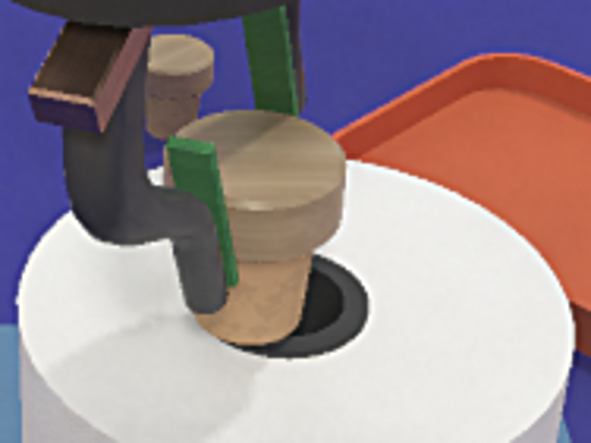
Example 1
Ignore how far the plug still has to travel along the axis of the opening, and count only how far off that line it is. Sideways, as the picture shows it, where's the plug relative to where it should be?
Too far left
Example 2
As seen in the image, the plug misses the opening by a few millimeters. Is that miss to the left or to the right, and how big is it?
To the left, 6 mm
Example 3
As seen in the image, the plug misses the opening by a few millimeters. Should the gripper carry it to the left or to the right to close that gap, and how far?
To the right, 6 mm
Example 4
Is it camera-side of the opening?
Yes.
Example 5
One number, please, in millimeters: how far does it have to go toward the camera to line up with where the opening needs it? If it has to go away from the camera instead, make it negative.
-6 mm
